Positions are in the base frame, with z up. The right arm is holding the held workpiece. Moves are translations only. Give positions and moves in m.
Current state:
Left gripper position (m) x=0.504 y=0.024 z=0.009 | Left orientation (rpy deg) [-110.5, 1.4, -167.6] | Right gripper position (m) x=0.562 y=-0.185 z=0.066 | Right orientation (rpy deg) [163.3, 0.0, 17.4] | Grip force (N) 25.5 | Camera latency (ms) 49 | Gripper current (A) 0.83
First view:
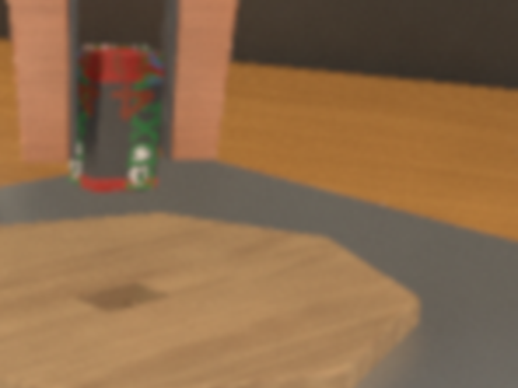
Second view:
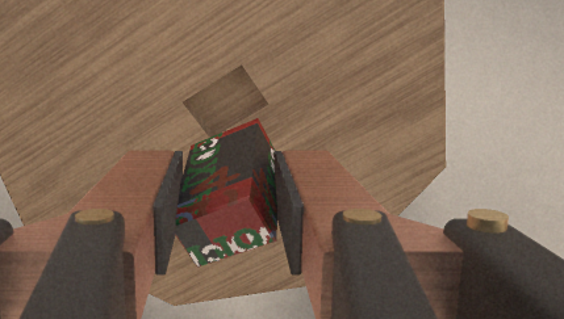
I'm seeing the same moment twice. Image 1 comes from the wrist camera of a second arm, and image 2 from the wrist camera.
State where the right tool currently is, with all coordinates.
x=0.562 y=-0.185 z=0.066
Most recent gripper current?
0.83 A
